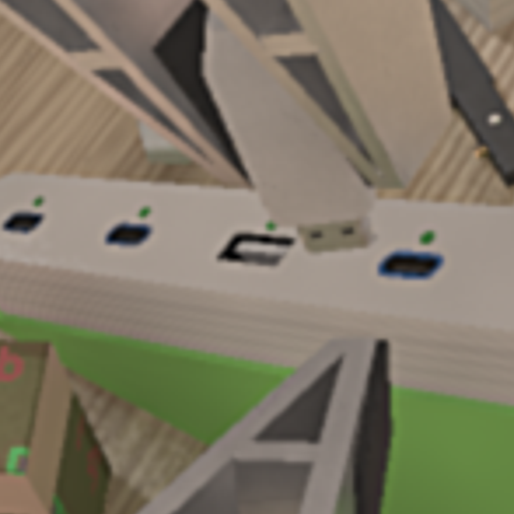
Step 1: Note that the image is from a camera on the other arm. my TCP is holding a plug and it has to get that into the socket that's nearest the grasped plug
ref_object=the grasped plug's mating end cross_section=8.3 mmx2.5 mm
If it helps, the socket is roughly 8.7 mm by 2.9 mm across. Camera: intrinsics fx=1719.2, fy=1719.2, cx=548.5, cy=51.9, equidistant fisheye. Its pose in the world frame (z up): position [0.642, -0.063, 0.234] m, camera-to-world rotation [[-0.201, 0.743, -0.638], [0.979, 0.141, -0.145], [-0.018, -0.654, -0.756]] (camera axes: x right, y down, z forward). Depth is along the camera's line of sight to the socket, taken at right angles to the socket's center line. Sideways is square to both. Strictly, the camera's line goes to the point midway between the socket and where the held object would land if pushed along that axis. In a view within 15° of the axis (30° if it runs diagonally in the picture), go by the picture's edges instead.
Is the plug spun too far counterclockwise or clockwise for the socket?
Counterclockwise

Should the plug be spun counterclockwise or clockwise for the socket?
Clockwise

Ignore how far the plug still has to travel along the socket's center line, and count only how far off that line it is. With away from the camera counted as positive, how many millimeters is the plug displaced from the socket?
-5.1 mm

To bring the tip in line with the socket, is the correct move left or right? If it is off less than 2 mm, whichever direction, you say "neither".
Right

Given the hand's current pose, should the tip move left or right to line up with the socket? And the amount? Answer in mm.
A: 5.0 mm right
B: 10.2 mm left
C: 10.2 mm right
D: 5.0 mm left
A

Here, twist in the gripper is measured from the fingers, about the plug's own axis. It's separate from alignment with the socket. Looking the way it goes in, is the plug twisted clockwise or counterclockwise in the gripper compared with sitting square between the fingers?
It's twisted counterclockwise in the gripper.

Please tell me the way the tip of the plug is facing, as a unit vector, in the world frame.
[0.05, 0.17, -0.98]

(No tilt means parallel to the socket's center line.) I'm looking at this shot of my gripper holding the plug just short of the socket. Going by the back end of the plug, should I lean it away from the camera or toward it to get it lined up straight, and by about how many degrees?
Away from the camera, 16°

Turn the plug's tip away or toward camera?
toward

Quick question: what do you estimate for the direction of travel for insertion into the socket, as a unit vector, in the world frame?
[0.14, 0.47, -0.87]

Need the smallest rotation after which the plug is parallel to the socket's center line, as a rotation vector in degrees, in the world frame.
[18, -5, 0]

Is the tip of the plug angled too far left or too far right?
Too far left

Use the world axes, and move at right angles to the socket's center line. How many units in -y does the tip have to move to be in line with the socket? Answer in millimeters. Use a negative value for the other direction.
-0.5
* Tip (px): (340, 243)
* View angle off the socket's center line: 56 deg
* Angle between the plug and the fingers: 19 deg
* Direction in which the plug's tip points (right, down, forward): [0.18, 0.71, 0.69]
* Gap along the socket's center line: 11.3 mm
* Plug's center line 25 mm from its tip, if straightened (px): (220, 79)
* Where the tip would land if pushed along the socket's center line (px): (390, 310)
